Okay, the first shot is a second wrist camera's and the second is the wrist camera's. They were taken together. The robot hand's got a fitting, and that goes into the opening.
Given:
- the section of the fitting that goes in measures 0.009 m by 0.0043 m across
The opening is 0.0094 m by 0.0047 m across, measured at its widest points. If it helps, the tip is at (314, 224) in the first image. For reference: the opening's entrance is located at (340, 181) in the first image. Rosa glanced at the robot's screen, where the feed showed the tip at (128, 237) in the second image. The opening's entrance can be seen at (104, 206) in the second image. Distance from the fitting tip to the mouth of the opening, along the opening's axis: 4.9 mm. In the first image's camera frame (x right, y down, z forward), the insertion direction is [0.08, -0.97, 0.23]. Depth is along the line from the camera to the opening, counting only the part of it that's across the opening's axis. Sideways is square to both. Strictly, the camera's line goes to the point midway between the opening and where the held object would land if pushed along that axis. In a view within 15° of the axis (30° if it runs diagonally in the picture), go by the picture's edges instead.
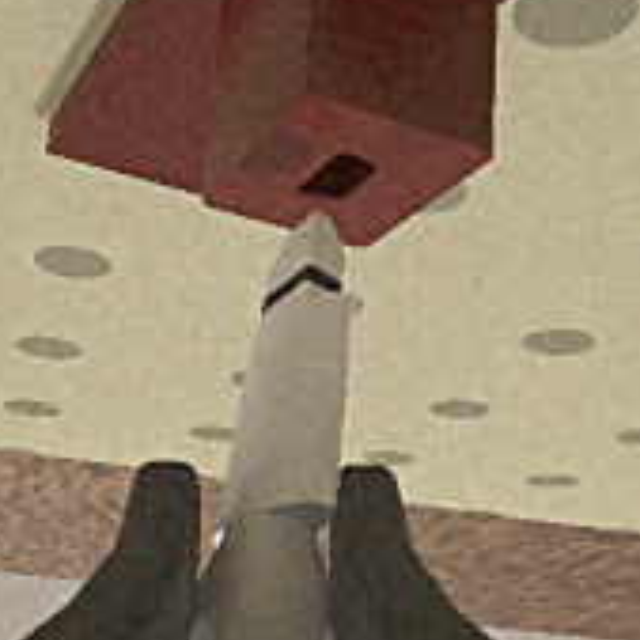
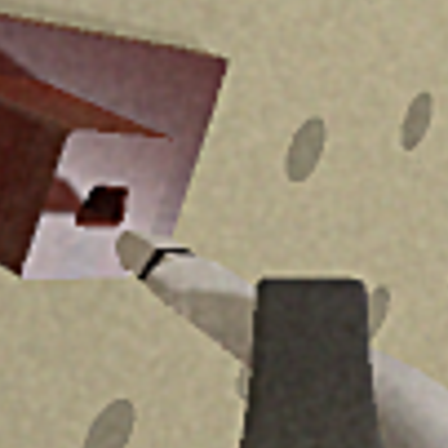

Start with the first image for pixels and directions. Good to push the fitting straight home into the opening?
Not yet. Tilt the fitting's rear end 4 degrees right and 6 degrees farther from the camera, pivoting on its tip. Move the fitting 2.1 mm right and 0.8 mm farther from the camera. Then slide it straight in.
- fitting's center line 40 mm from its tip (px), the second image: (374, 408)
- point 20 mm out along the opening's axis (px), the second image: (226, 266)
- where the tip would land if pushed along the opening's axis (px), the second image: (99, 223)
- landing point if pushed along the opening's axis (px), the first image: (317, 176)

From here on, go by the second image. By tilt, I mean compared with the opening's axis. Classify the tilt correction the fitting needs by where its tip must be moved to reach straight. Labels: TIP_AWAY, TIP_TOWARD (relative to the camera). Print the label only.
TIP_TOWARD

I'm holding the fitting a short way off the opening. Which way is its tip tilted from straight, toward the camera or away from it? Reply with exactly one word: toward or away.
away
